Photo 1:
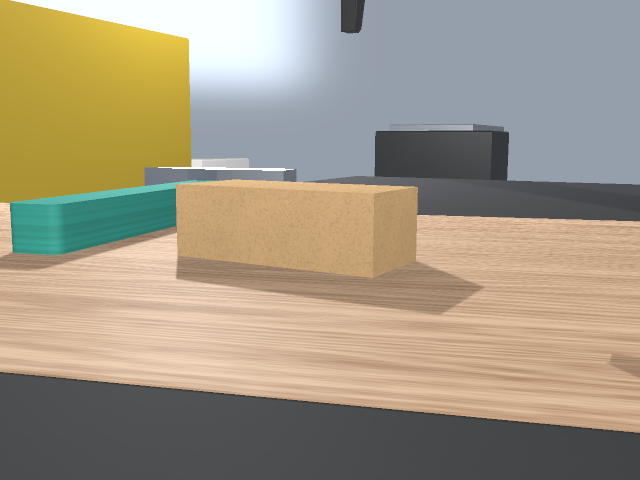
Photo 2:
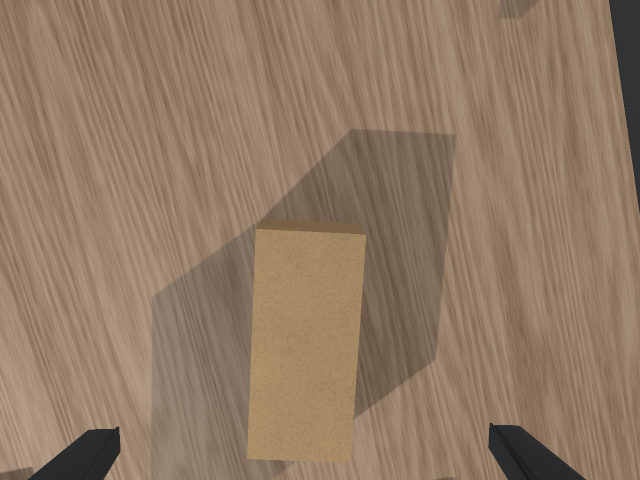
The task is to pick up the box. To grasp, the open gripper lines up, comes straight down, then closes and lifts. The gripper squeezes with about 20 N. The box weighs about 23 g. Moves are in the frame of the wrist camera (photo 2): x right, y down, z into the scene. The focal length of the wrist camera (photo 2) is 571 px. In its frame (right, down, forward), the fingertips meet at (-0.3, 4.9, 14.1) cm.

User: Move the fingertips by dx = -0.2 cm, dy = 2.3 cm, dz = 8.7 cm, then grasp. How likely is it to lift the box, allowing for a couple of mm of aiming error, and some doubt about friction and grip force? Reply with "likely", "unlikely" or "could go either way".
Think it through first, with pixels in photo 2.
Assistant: Open fingertips: (192, 420) and (420, 418)
Their height above the table: 1.0 cm
Way in: clear.
The fingers overlap it by 1.9 cm from their tips.
Width at the pads: 3.7 cm
Once gripped, the pads press on it head-on.
Weight: about 23 g
Center of mass: (304, 337), 3.6 cm horizontally from the middle of where it's gripped
The pads can hold that.
Answer: likely
